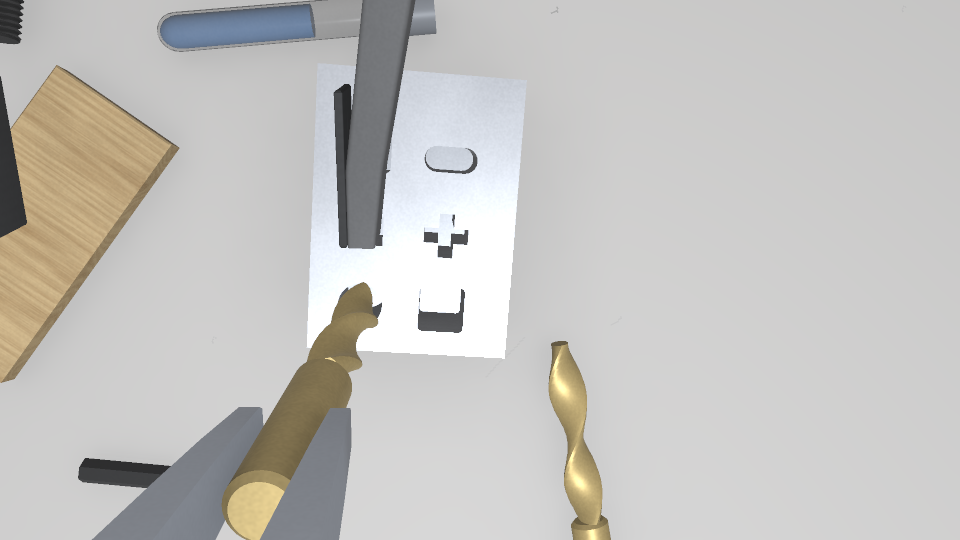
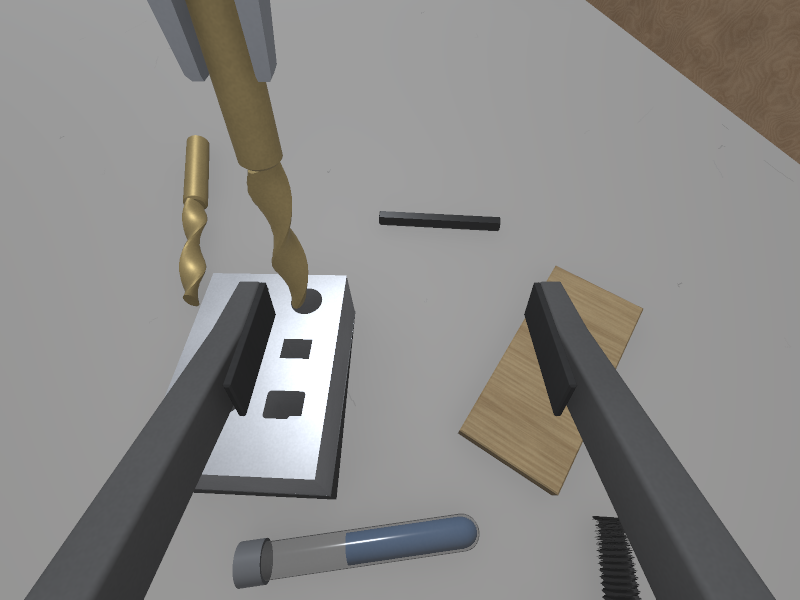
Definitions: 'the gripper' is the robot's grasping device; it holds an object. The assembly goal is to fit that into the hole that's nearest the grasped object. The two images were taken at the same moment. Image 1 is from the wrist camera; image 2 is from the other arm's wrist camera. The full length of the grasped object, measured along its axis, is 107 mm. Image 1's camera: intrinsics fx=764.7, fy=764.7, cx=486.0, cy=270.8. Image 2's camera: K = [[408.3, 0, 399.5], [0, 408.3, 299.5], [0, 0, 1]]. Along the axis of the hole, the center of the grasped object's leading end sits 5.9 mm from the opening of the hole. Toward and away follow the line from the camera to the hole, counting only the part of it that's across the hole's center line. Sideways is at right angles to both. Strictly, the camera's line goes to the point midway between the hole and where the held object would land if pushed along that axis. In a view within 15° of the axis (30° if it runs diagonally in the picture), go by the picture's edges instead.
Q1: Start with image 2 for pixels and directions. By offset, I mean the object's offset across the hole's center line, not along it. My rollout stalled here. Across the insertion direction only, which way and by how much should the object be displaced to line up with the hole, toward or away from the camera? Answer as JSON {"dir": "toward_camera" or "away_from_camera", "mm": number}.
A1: {"dir": "away_from_camera", "mm": 1.1}

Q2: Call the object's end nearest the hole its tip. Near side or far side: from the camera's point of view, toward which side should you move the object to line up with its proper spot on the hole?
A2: Far side

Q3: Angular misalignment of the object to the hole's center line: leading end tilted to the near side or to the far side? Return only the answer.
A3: near side

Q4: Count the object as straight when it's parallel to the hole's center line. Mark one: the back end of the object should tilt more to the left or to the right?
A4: left

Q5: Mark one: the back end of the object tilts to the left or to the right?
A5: right
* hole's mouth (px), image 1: (359, 305)
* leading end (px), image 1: (363, 302)
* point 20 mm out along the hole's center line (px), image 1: (352, 320)
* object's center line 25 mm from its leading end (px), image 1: (349, 331)
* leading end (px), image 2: (299, 296)
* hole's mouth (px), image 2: (306, 301)
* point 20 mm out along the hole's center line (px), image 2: (294, 269)
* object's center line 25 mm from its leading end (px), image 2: (285, 249)
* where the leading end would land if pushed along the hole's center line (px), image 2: (302, 305)
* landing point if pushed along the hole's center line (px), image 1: (364, 298)
